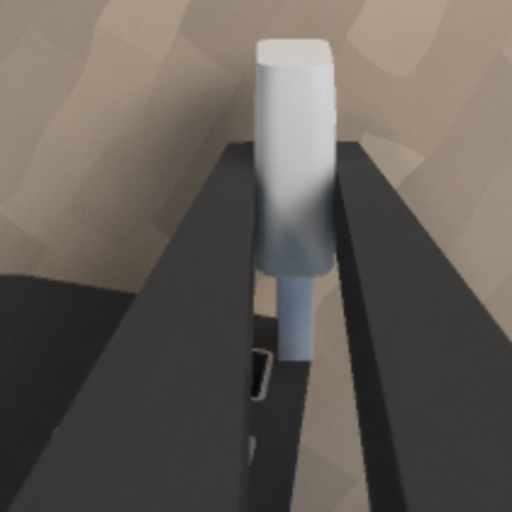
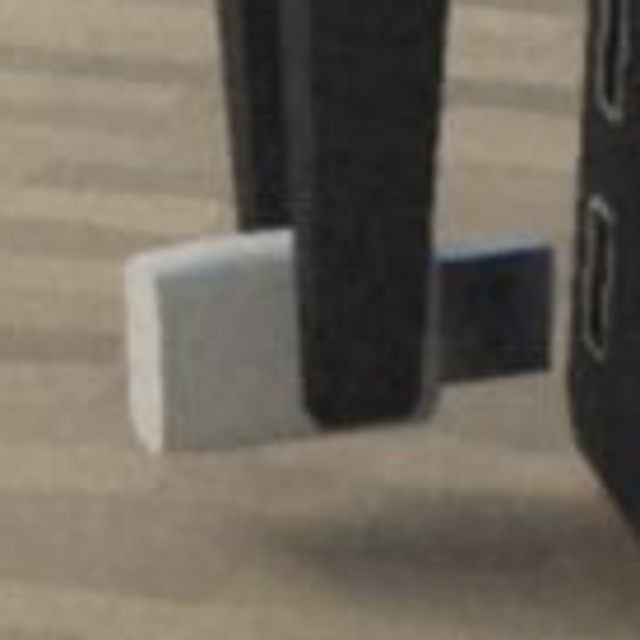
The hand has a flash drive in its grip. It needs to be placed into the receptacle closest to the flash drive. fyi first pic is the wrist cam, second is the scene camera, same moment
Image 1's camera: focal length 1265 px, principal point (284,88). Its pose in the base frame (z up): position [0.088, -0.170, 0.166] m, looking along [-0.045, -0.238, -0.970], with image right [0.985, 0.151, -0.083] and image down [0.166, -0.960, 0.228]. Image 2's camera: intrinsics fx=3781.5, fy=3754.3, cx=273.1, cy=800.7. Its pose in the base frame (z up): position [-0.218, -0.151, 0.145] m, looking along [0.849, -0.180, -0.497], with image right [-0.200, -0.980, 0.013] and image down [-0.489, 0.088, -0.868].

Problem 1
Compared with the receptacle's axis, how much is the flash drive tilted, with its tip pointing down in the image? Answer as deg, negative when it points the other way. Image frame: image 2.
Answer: -3
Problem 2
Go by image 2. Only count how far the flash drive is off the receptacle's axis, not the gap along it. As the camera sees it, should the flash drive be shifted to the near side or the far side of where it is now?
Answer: the near side
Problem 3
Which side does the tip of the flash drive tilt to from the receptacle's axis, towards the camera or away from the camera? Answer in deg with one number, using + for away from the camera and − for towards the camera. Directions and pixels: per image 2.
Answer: +8
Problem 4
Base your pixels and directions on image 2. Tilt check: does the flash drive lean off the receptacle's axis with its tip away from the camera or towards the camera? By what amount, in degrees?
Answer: Away, 8 deg
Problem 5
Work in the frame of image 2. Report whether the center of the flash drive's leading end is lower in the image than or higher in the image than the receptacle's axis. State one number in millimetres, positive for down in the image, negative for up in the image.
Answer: +2
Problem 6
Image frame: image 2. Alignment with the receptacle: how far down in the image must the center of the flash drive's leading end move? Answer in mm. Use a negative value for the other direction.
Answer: -2
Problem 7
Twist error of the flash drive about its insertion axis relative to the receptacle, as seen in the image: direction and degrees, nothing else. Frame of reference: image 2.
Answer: counterclockwise 5°
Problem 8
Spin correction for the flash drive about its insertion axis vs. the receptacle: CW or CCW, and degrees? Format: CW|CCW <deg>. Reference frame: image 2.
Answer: CW 5
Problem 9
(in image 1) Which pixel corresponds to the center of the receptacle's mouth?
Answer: (244,371)
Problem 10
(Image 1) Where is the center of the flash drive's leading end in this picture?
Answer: (294,341)
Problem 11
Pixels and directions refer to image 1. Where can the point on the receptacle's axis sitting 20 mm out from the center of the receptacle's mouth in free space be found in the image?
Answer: (266,222)
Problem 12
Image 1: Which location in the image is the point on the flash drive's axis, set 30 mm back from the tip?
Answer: (294,114)
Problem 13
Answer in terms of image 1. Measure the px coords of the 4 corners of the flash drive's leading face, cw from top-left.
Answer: (276,322), (310,322), (313,362), (277,362)
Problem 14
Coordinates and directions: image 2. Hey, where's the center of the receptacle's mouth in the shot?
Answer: (598,279)
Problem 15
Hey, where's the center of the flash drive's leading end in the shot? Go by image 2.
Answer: (544,302)
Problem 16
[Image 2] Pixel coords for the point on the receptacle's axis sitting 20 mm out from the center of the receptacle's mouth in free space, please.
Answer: (377,294)
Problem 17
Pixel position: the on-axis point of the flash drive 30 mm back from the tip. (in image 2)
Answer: (229,344)
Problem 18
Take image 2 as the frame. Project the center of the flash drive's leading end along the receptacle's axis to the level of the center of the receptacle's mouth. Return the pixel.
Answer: (578,300)
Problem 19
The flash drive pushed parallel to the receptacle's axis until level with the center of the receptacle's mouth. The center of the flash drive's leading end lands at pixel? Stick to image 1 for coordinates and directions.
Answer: (290,364)
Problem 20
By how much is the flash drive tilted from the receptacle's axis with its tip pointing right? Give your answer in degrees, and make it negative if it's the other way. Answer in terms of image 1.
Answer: +8
